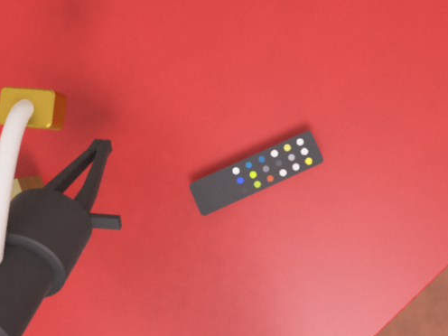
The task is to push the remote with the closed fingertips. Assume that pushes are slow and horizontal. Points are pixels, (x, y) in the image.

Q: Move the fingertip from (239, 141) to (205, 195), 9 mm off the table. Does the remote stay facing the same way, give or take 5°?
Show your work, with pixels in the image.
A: In the image, it goes mostly down.
The center of mass is at (256, 172).
The push's line passes left of the center of mass.
Pushing down, left of the center of mass, turns it counterclockwise.
Answer: No
